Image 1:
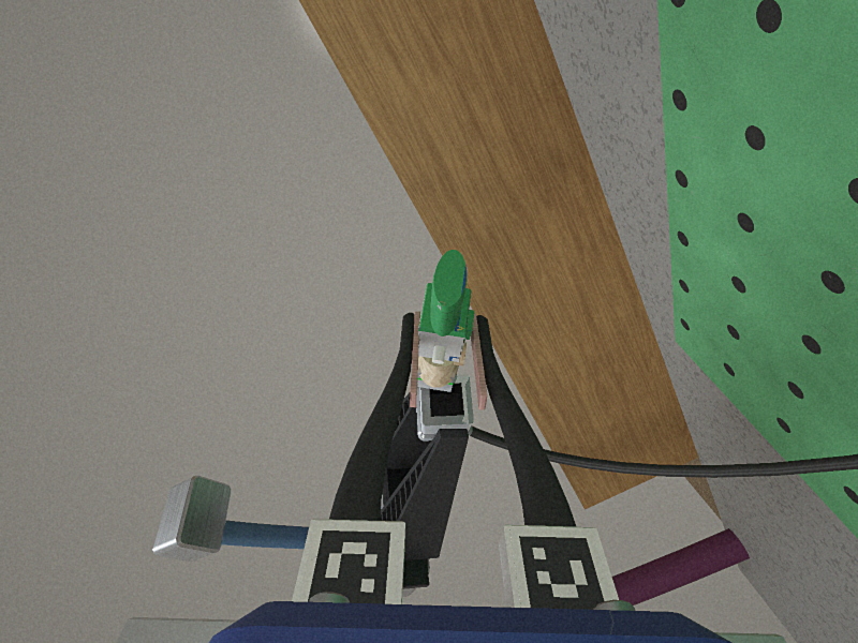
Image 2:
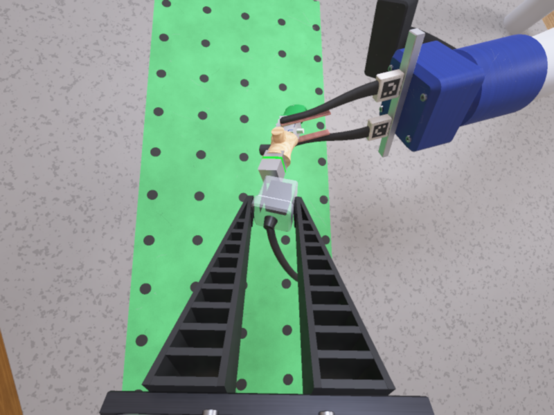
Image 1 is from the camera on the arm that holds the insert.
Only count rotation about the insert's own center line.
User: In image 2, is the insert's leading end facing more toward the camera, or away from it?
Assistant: toward
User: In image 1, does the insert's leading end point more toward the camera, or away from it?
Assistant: away
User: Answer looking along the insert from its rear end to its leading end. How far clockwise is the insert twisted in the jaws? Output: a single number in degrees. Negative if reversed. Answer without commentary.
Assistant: 7
